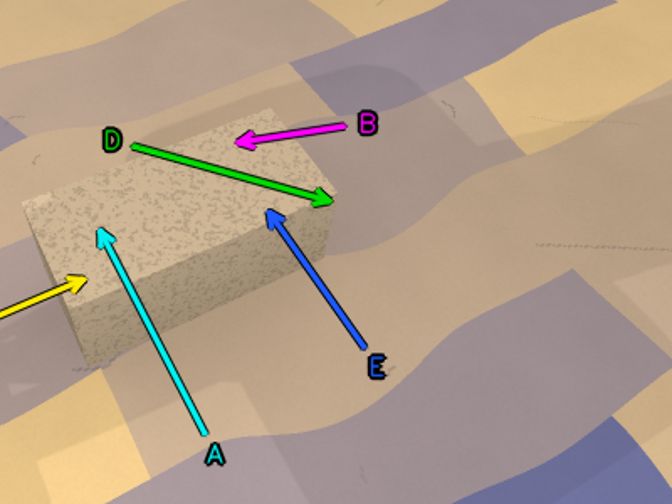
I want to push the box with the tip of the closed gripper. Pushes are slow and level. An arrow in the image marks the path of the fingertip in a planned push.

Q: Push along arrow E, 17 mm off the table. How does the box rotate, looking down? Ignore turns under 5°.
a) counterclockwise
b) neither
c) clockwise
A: a
